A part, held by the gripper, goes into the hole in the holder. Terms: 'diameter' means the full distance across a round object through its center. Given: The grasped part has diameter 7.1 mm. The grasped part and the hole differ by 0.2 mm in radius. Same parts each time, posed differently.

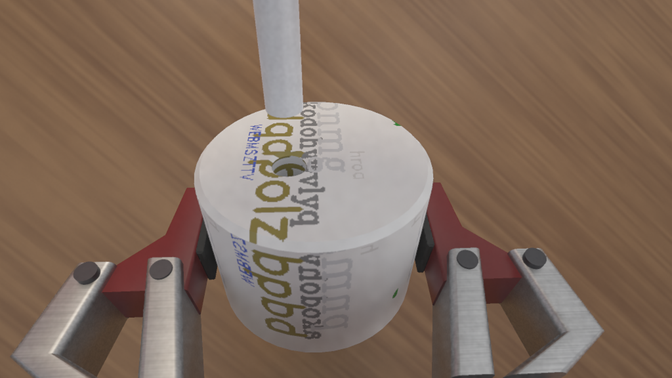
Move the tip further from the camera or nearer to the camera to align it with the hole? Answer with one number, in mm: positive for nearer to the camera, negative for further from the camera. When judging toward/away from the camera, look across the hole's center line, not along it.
0.0
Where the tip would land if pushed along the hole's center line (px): (288, 163)

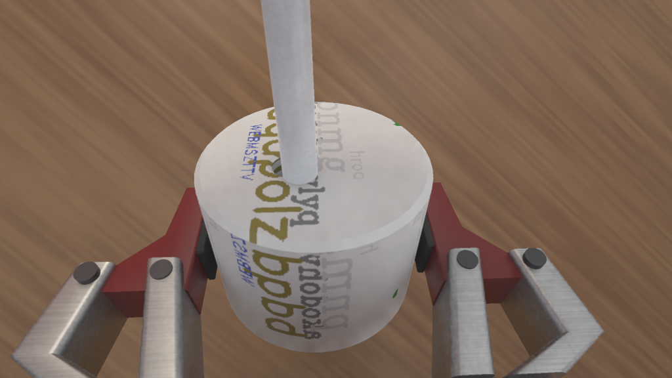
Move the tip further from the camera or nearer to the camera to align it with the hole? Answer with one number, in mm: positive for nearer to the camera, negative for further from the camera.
-4.4
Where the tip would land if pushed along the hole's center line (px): (300, 175)

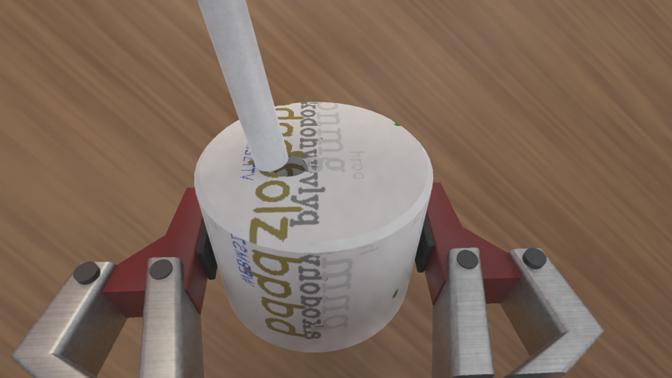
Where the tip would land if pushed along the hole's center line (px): (272, 163)

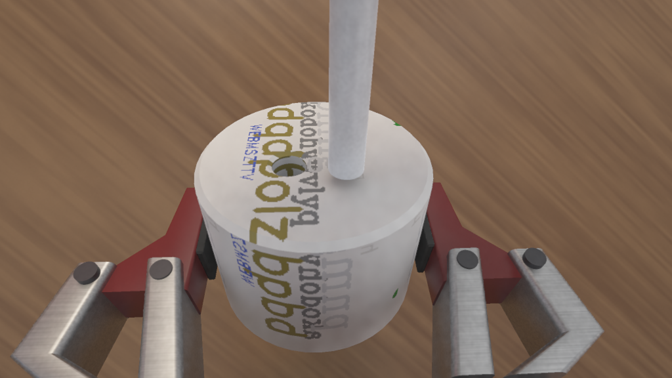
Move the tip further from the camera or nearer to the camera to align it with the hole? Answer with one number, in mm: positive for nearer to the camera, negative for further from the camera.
-5.5
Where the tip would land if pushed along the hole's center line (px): (345, 178)

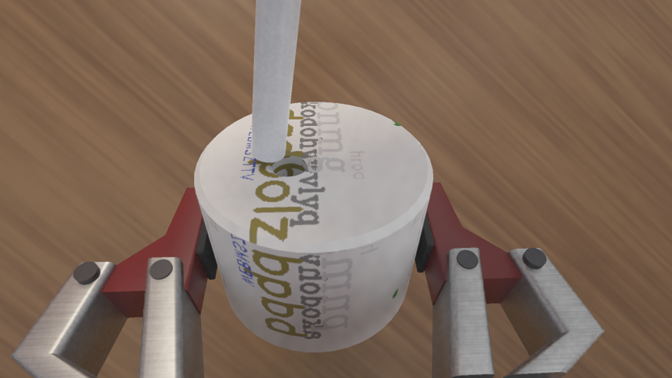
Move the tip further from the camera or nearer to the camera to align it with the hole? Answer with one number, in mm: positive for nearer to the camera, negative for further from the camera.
1.8
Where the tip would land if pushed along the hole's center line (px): (268, 159)

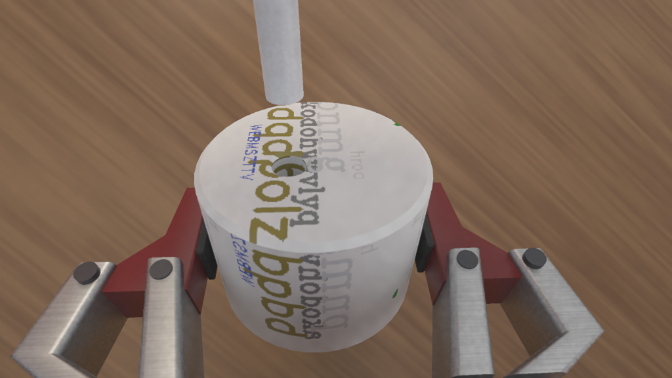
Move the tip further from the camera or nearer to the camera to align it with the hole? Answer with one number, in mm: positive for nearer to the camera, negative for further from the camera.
1.3
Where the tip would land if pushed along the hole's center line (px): (289, 159)

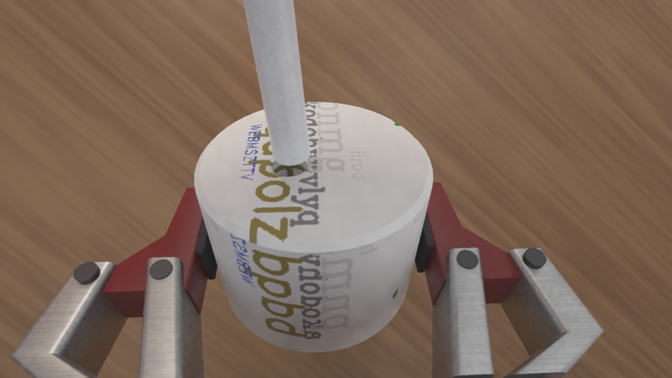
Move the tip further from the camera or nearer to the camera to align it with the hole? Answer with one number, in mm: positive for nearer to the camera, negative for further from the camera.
-5.4
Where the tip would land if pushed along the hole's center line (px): (293, 179)

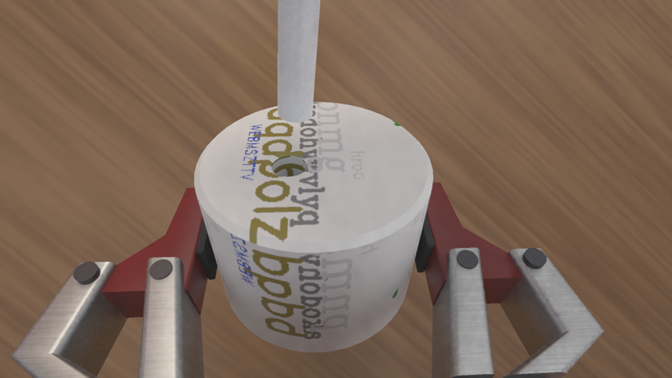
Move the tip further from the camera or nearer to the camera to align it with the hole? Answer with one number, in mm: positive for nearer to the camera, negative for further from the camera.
4.6
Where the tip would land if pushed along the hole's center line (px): (297, 149)
